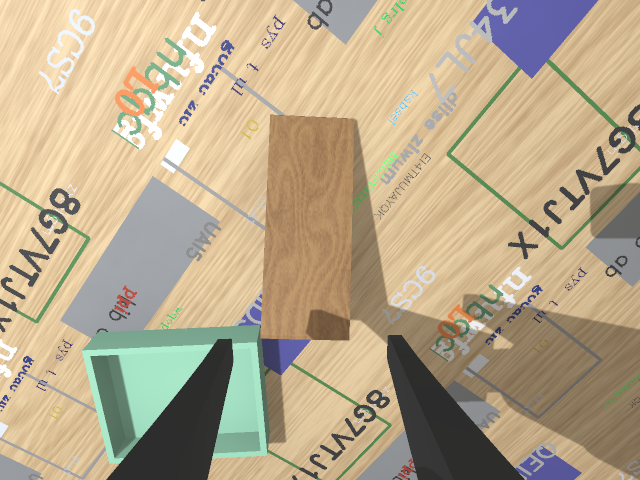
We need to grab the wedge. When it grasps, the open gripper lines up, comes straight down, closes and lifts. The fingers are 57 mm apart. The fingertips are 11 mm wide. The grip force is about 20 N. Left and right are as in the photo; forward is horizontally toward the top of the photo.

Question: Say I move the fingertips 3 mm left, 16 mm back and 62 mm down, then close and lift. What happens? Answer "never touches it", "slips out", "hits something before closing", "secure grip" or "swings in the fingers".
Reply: secure grip

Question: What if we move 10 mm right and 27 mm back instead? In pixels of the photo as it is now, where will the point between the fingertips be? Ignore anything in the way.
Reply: [335, 406]

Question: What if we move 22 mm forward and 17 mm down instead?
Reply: [309, 273]

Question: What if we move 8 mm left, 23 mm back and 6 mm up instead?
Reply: [289, 409]

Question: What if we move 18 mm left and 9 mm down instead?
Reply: [265, 334]
